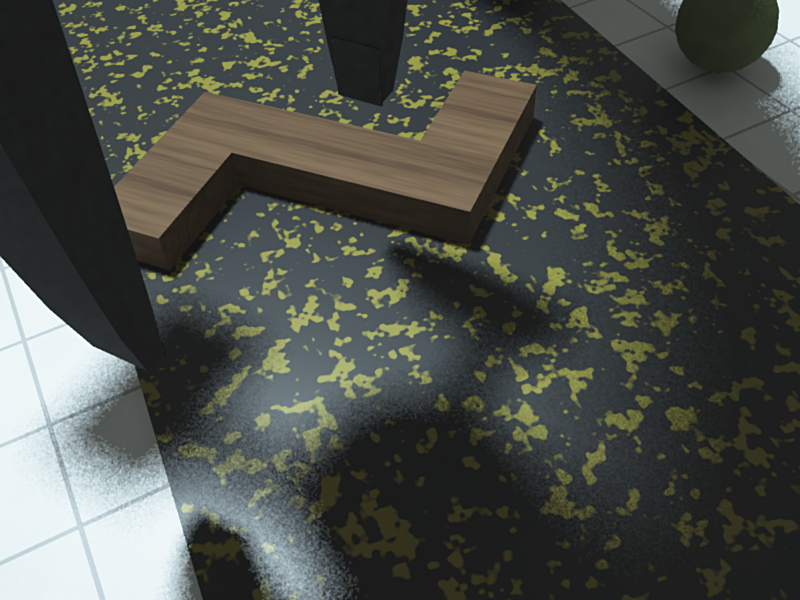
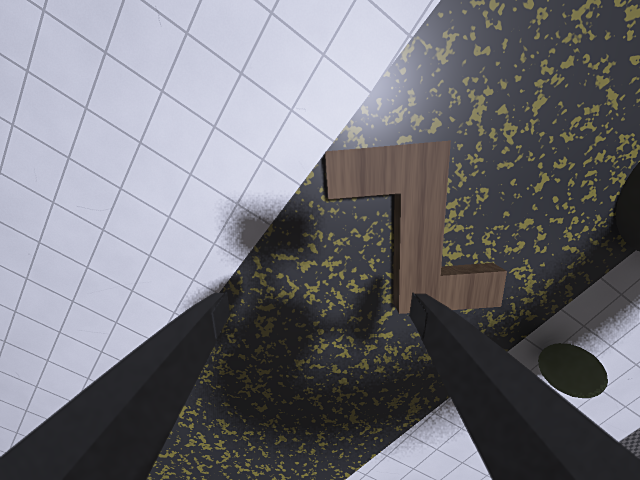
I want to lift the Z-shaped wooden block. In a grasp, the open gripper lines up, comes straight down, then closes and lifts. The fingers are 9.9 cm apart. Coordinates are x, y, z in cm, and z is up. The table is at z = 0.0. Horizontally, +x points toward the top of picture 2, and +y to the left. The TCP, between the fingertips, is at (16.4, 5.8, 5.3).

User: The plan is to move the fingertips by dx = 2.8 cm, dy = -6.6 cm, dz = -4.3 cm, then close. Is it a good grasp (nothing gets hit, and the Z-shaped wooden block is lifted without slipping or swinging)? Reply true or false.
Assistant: true

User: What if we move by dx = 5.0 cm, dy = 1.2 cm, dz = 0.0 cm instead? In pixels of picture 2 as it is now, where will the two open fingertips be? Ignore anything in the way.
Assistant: (191, 213) and (396, 214)

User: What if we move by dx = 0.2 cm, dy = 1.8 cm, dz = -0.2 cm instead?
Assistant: (197, 298) and (377, 299)
